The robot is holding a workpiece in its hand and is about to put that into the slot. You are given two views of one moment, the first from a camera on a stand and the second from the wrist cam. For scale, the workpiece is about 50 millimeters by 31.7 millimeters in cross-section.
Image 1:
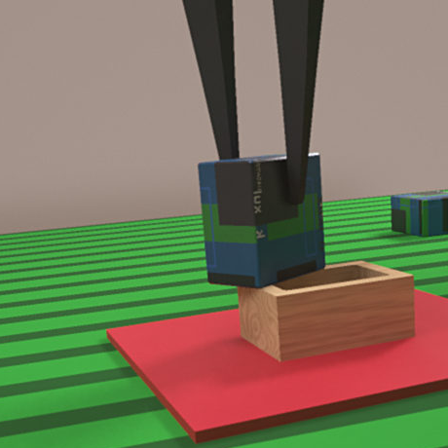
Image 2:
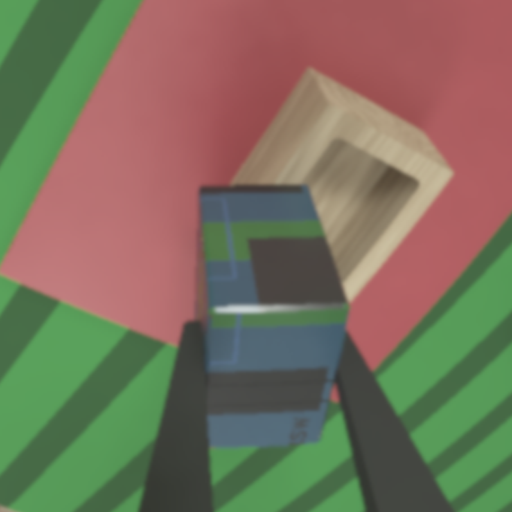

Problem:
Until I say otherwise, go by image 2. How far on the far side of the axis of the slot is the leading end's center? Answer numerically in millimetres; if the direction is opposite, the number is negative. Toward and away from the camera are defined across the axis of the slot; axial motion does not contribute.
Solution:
1.1
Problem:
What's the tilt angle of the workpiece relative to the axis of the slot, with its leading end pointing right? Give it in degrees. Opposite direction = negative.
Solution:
0
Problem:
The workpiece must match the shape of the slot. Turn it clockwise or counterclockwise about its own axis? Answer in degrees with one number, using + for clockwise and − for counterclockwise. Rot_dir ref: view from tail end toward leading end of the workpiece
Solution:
29
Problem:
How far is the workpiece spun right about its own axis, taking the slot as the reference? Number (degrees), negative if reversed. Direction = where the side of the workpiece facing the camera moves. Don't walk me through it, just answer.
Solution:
-29
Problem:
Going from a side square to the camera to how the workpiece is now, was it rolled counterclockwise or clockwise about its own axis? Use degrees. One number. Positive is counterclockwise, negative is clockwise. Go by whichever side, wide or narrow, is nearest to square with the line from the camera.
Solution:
-12
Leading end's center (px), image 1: (268, 276)
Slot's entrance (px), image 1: (322, 276)
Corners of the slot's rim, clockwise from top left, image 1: (255, 278), (355, 264), (391, 274), (285, 291)
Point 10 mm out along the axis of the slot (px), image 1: (321, 254)
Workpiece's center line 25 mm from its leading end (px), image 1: (264, 222)
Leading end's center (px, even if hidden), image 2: (248, 254)
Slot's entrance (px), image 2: (330, 226)
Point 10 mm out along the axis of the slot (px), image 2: (338, 246)
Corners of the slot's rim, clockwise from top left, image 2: (335, 135), (423, 182), (325, 304), (238, 268)
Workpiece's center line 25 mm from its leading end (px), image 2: (257, 308)
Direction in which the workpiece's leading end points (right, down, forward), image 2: [0.00, -0.41, 0.91]
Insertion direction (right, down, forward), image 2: [-0.01, -0.41, 0.91]
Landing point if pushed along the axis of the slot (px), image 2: (248, 253)
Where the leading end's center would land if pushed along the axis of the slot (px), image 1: (268, 276)
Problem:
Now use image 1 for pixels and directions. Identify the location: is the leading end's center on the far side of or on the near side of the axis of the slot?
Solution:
Far side
